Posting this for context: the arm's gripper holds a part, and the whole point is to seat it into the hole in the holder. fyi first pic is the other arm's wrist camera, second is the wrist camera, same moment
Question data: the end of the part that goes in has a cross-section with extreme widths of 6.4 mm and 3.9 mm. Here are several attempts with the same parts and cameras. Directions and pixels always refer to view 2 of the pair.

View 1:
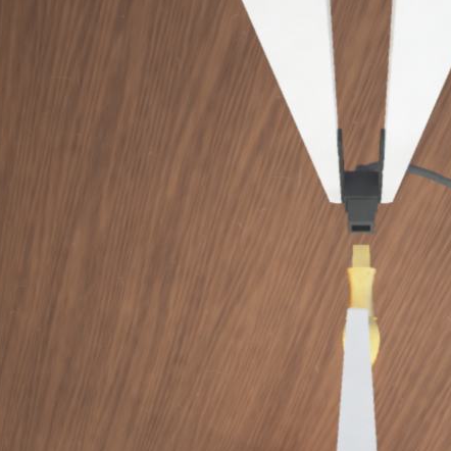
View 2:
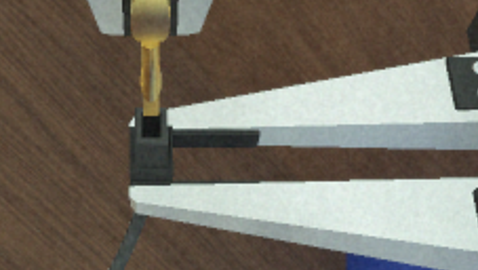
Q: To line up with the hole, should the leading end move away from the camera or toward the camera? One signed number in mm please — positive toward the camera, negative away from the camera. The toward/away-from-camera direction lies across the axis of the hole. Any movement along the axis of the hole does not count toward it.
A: 0

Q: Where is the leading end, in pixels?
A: (151, 105)

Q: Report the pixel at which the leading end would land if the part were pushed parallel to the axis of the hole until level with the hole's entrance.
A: (151, 124)

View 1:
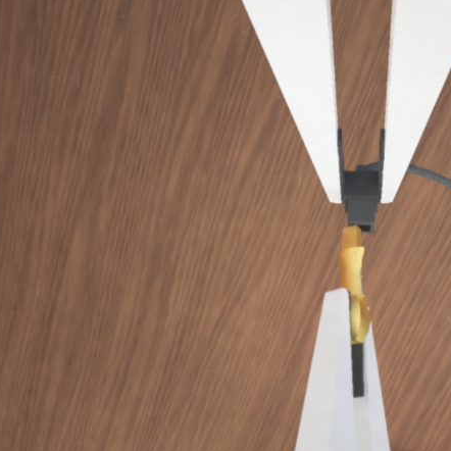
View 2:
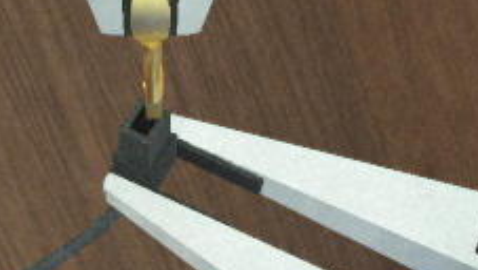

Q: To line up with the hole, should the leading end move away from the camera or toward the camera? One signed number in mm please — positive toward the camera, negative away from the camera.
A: 3

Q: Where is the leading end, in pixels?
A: (154, 109)

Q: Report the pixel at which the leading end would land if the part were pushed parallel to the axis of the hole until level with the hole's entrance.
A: (154, 110)

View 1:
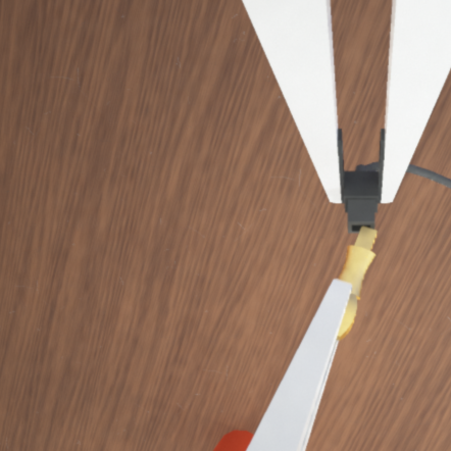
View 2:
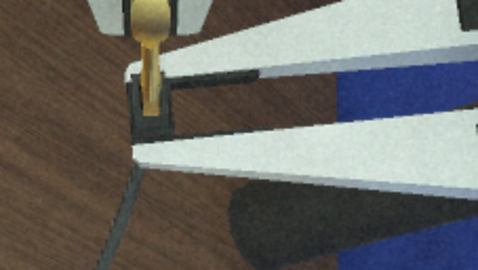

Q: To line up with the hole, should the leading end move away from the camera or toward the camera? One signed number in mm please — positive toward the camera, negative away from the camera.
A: -3

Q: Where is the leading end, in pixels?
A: (151, 105)

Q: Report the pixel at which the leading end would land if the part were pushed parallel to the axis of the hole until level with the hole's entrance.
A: (151, 106)

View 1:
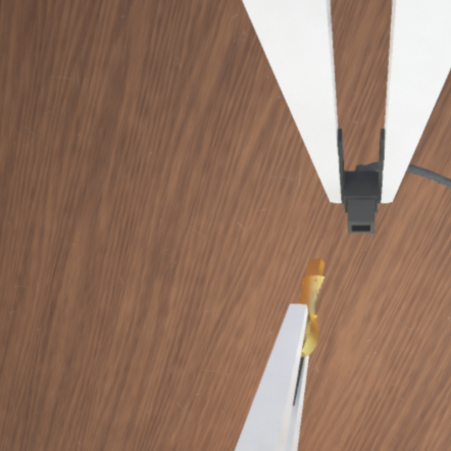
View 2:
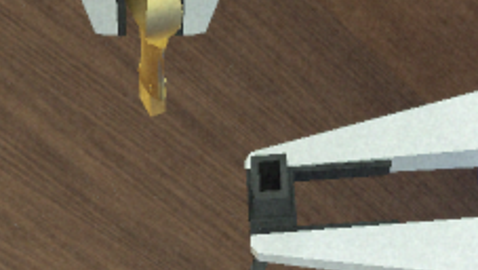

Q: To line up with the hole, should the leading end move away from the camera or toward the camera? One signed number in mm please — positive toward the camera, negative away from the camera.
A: 24

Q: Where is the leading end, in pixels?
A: (152, 105)

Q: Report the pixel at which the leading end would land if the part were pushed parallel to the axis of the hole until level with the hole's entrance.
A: (152, 106)
